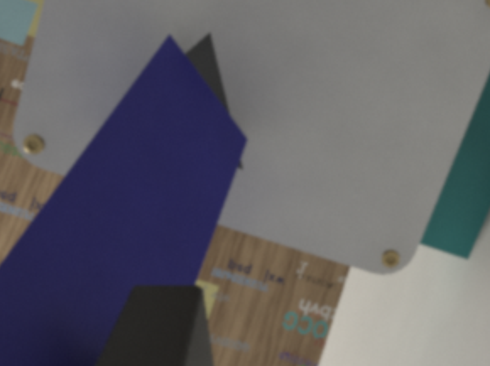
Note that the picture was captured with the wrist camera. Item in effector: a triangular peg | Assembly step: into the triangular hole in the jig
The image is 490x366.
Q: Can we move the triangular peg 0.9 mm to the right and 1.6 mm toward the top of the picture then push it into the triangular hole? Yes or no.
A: No. That move goes the wrong way. Tilt the triangular peg's tail end 3 degrees to the right and 10 degrees toward the top of the picture, pivoting on its leading end. Turn it 21 degrees clockwise, as seen from its tail end. Move the triangular peg 0.9 mm to the right and 1.6 mm toward the bottom of the picture. Then slide it straight in.
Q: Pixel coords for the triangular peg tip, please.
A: [179, 105]
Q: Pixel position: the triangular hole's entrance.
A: [186, 109]
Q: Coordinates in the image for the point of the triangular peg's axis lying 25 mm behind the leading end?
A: [152, 152]
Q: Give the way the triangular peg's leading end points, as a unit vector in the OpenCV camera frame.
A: [-0.03, -0.49, 0.87]
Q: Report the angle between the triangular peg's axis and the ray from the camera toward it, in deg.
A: 27
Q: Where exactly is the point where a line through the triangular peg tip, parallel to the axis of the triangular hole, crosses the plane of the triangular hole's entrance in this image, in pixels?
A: [181, 103]
